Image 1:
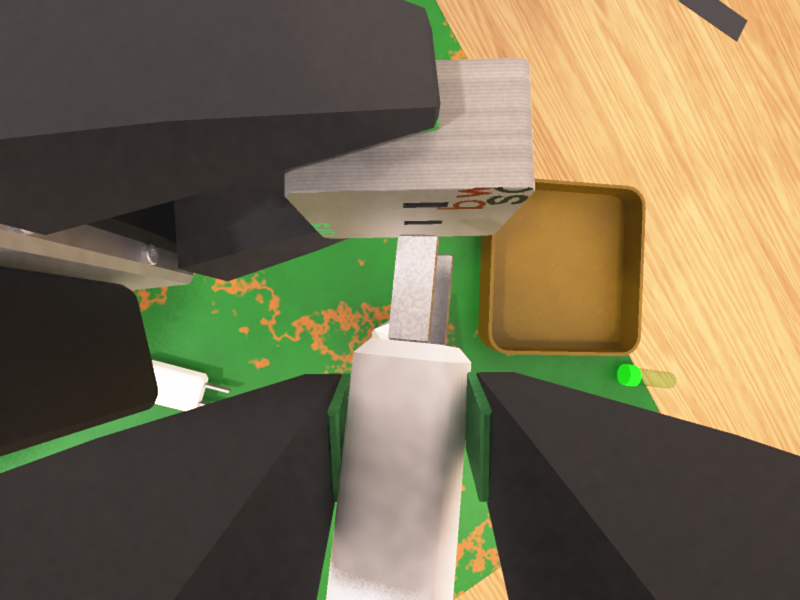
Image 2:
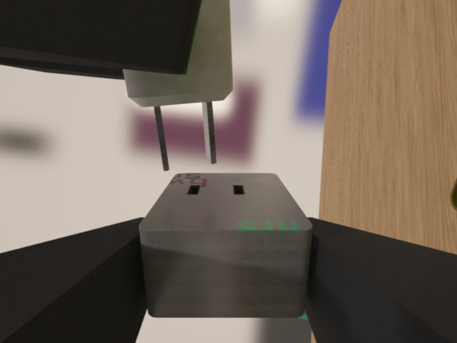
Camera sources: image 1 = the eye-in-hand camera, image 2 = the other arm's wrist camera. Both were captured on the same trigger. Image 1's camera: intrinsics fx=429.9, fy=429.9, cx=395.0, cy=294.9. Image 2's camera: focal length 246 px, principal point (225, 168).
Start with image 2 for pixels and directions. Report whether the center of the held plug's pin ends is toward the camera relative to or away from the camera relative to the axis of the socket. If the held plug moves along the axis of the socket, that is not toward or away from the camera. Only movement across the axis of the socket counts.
away
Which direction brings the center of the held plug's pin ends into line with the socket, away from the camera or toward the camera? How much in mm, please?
toward, 1 mm
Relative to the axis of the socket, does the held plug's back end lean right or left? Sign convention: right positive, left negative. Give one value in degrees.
-4
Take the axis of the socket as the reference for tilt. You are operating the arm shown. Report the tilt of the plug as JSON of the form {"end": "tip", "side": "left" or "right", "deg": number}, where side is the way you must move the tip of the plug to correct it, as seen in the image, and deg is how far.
{"end": "tip", "side": "left", "deg": 4}
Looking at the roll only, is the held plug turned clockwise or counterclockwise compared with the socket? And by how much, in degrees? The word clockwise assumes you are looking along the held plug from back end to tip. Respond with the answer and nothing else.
counterclockwise, 16 deg
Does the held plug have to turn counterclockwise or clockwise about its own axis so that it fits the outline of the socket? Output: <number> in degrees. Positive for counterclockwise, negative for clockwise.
-16
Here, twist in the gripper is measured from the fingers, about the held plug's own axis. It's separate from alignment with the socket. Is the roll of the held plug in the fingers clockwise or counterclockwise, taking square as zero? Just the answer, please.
counterclockwise
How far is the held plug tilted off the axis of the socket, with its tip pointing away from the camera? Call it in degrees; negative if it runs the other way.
6
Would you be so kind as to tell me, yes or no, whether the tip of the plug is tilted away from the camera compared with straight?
Yes
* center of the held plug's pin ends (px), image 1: (428, 245)
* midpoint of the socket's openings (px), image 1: (424, 214)
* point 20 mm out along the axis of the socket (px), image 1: (426, 319)
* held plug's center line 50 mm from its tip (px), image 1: (399, 554)
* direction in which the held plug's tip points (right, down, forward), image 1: [0.10, -0.99, 0.12]
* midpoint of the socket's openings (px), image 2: (216, 189)
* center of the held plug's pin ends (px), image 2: (189, 164)
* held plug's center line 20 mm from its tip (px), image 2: (180, 88)
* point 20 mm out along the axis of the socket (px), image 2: (215, 118)
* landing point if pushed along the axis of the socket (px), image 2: (190, 189)
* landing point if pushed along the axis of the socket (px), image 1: (427, 203)
